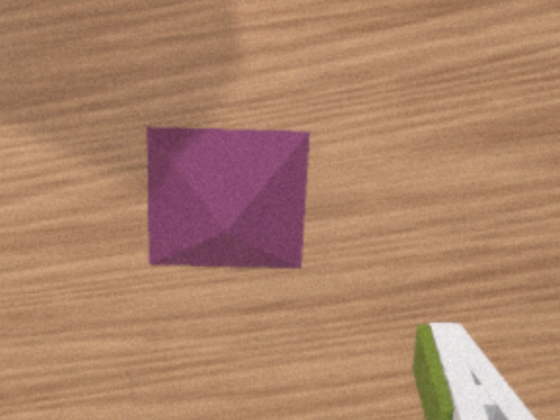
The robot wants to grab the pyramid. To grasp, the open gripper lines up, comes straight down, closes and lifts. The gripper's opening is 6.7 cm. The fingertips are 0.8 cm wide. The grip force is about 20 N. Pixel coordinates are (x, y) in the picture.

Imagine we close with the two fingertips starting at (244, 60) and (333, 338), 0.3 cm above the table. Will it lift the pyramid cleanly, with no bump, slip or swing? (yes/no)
no
